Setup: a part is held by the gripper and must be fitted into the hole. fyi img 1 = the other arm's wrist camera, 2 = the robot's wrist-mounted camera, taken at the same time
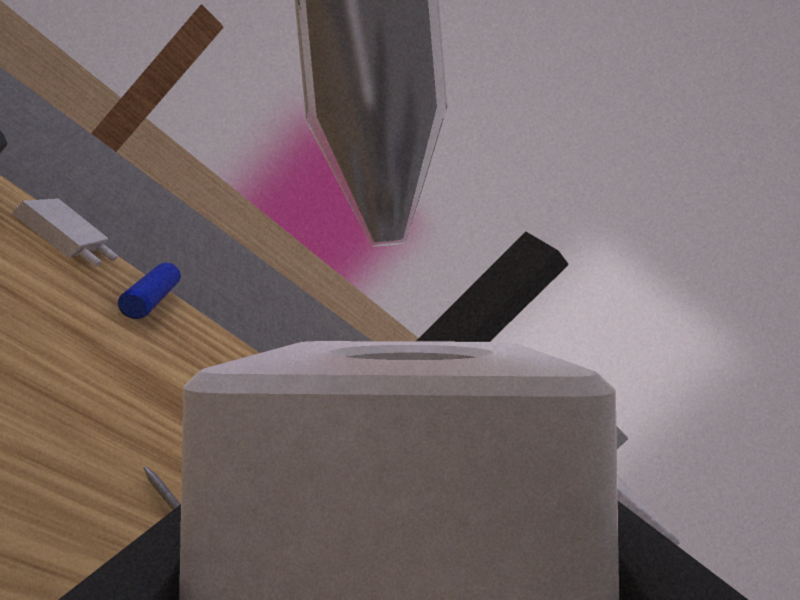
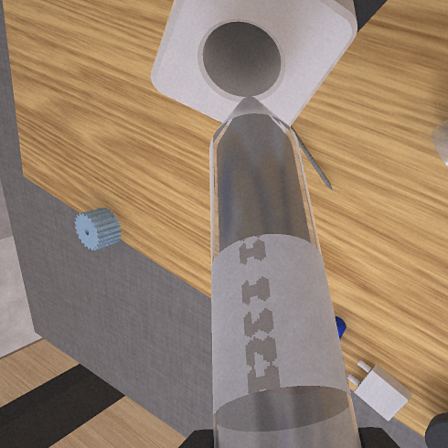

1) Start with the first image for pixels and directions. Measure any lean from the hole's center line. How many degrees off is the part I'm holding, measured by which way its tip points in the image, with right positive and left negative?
5°
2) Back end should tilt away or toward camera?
away
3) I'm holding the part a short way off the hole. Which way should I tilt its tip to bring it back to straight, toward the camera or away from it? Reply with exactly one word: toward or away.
toward
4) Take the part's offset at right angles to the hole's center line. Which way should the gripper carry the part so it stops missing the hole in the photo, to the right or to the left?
It should carry it to the right.
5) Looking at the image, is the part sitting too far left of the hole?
Yes
